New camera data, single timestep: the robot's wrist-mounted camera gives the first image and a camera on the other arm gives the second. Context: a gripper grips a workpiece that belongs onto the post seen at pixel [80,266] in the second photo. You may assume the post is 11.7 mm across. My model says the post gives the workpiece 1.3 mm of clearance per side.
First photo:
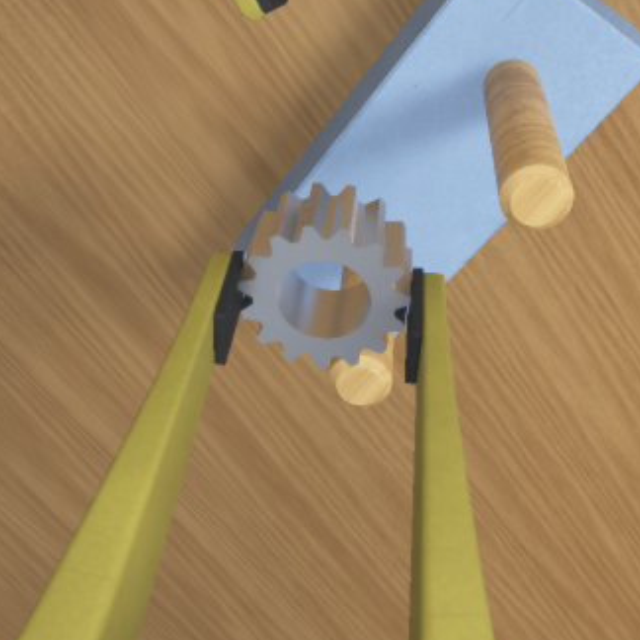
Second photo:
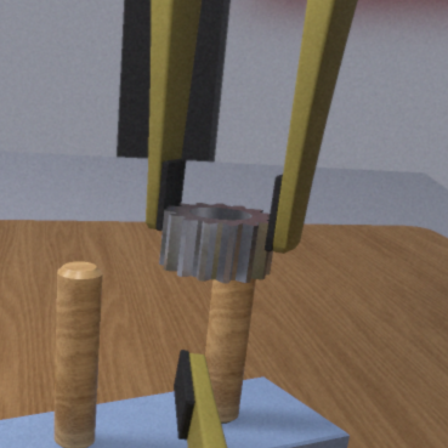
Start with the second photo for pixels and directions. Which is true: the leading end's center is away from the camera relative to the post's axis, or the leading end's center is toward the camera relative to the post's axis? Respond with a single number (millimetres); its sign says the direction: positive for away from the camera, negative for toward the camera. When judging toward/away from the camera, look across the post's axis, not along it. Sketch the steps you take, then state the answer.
The second photo: leading end at (213, 267), post at (80, 266)
The first photo: leading end at (331, 253), post at (537, 203)
Let g be the gap along the axis, d the offset away from the second photo's camera, and s the offset to the right in the second photo
s ≈ 32.9 mm
In the second photo it looks 0.7 mm out along the axis: 0.96 g + 0.29 d - 0.03 s = 0.7
In the first photo it looks 0.9 mm out along the axis: 0.48 g + 0.87 d + 0.14 s = 0.9
Solving: g = 3.7 mm, d = -6.3 mm
=> -6.3
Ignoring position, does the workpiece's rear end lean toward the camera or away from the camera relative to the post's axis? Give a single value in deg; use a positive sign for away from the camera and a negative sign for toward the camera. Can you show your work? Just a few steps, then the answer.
Leading end at (213, 267)
10 mm back along its center line: (218, 226)
If it were straight, that would be at (218, 226)
The difference has a component of 0.2 px away from the camera
At about 1.05 px/mm, that's 0.2 / 1.05 = 0.2 mm
Its rear end leans asin(0.2 / 10) = 1° that way, so its leading end points toward the camera
=> +1
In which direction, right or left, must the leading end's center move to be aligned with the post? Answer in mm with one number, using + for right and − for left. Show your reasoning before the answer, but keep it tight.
Leading end at (213, 267), post at (80, 266)
Gap along the axis ≈ 3.5 mm
Pushed straight on, it lands at (212, 281)
Its miss has a component of 132.8 px right
Scale that way ≈ 4.03 px/mm
Offset = 132.8 / 4.03 = 33.0 mm
=> -33.0
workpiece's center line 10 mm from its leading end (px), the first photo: (325, 288)
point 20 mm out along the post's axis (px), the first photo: (551, 269)
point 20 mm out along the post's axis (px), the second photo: (82, 188)
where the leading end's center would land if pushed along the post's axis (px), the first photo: (333, 242)
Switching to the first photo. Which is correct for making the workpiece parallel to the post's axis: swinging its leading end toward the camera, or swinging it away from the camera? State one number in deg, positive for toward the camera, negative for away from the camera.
-2
